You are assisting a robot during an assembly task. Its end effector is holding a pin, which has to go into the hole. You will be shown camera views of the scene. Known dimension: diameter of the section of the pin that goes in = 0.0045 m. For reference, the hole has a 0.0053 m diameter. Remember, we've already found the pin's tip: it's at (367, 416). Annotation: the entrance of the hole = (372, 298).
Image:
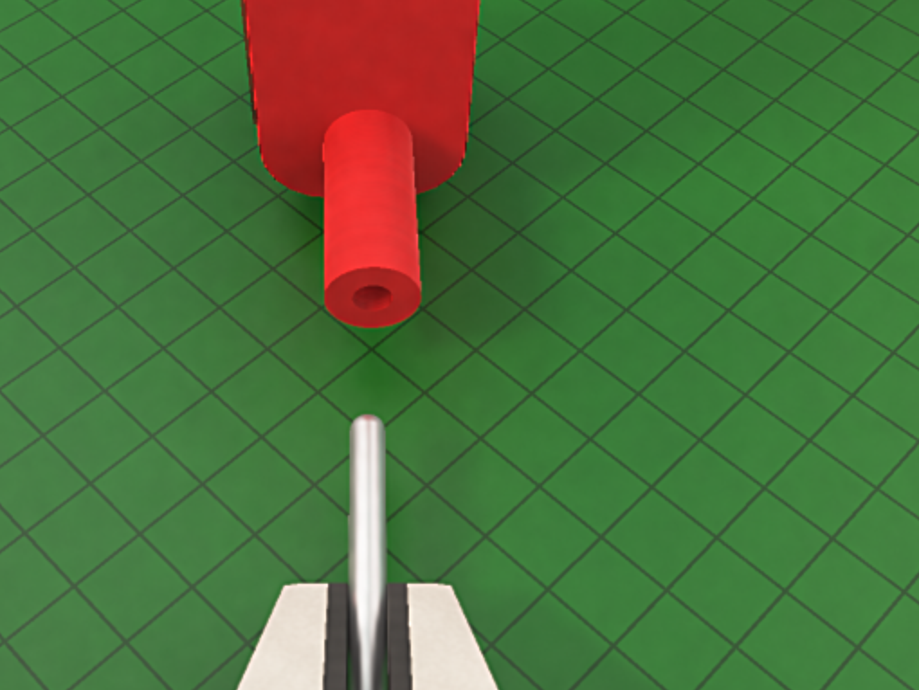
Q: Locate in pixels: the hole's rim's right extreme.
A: (392, 297)
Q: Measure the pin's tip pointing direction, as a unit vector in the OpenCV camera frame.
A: [0.00, -0.85, 0.53]
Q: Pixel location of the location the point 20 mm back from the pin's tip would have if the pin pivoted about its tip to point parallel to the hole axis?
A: (371, 558)
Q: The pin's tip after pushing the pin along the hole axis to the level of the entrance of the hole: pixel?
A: (365, 320)
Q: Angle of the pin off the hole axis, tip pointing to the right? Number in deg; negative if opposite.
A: 1
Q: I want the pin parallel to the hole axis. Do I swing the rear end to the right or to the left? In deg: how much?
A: Right, 1°
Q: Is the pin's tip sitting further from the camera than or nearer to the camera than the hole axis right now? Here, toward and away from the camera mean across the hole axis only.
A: Further
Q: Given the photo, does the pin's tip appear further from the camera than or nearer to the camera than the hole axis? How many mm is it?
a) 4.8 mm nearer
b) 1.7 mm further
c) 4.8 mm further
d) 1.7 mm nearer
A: c
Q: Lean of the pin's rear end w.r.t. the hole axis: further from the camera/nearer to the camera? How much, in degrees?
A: Further, 2°
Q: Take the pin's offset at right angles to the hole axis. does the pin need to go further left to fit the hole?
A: no
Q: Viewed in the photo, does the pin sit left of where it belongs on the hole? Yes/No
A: Yes
